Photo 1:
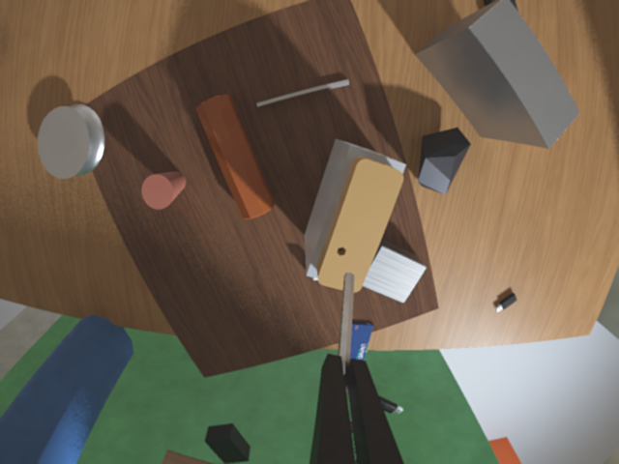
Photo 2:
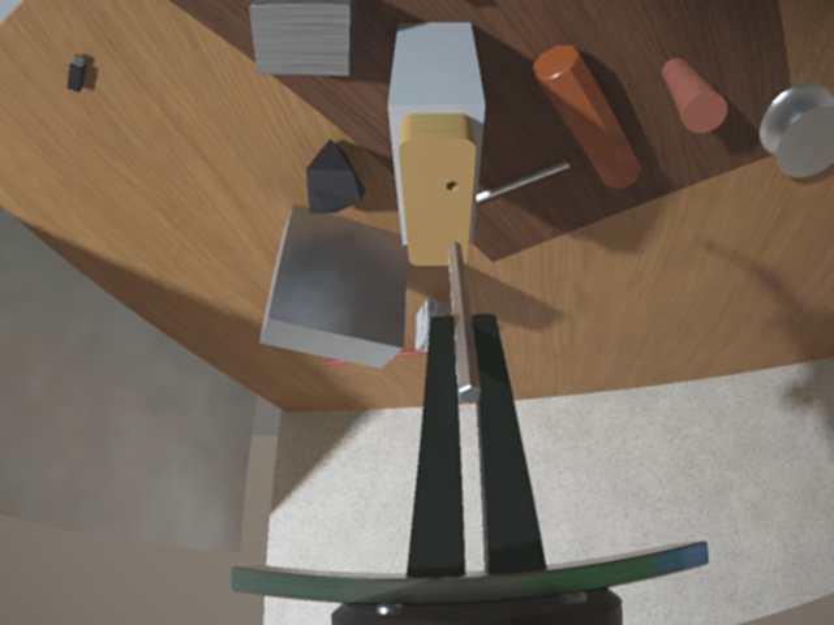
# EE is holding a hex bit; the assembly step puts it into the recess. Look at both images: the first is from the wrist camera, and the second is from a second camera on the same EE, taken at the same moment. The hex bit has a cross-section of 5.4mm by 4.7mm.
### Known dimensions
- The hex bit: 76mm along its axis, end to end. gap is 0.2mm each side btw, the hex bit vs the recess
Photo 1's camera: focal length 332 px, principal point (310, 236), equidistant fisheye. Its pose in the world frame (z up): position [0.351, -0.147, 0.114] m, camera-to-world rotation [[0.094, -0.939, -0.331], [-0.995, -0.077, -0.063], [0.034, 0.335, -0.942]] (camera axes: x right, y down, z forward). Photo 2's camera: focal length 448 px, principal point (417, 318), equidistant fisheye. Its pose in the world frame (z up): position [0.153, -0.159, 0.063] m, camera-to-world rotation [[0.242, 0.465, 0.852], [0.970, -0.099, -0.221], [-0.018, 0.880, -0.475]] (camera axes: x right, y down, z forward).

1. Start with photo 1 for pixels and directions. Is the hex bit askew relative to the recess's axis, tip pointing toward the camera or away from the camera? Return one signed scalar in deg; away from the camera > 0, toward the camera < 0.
-23

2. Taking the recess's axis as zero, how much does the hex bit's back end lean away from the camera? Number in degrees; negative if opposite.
23

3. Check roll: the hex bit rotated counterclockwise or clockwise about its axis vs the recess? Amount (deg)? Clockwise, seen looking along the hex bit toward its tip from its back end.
Unclear from this view: probably between 22 degrees clockwise and 7 degrees counterclockwise. I'd look again from closer, or from another side.

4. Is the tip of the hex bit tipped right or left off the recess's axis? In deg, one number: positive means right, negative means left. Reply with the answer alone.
16

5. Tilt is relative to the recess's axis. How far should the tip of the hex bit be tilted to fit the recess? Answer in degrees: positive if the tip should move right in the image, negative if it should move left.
-16°

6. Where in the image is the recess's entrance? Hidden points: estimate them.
(341, 251)

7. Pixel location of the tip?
(349, 275)

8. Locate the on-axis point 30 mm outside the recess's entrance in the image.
(348, 273)

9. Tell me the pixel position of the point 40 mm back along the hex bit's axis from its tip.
(344, 347)

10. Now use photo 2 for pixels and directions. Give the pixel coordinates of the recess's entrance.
(452, 186)

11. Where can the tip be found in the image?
(454, 247)

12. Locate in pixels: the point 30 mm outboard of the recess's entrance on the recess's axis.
(454, 244)

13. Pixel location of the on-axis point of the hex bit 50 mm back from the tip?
(463, 326)

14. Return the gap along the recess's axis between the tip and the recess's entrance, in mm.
31 mm

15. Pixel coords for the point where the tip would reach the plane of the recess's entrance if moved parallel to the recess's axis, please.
(452, 186)

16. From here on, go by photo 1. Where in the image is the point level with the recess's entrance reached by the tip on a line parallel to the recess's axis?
(341, 251)

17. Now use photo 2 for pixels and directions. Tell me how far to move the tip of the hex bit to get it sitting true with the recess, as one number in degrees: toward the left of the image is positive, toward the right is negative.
-2°

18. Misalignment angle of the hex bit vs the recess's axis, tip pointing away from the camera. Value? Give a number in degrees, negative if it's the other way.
28

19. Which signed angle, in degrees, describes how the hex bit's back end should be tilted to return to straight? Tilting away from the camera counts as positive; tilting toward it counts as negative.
+28°
